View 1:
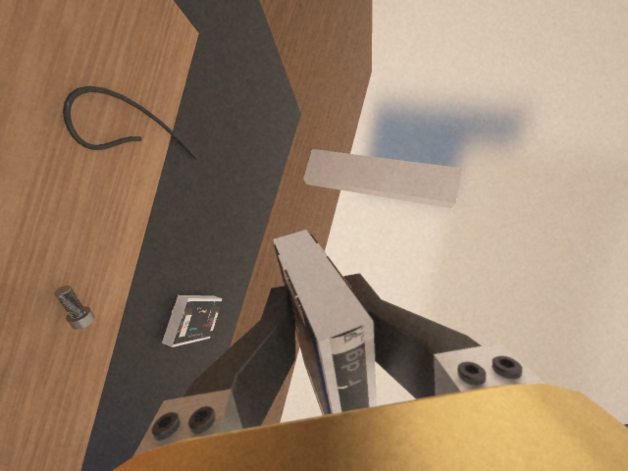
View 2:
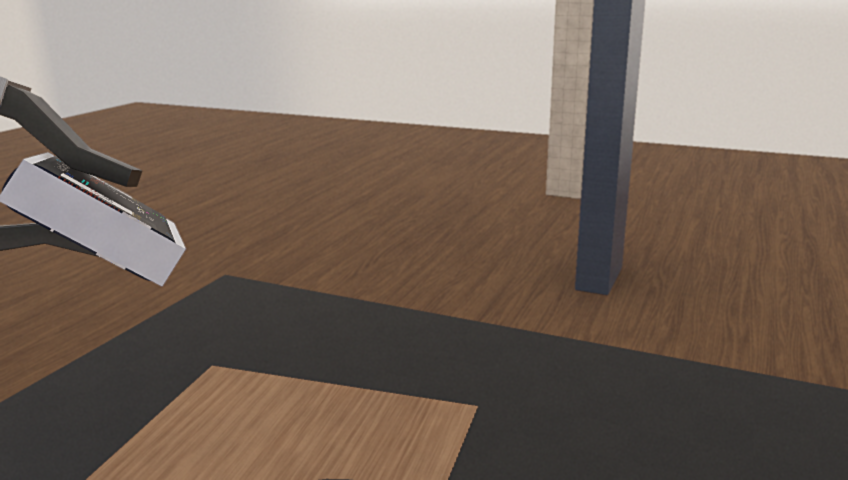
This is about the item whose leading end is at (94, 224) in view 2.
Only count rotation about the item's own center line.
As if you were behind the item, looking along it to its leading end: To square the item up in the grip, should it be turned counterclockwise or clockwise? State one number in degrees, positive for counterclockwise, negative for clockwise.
-13
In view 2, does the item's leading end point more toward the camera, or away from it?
toward
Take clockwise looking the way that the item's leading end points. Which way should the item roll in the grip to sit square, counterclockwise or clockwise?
clockwise
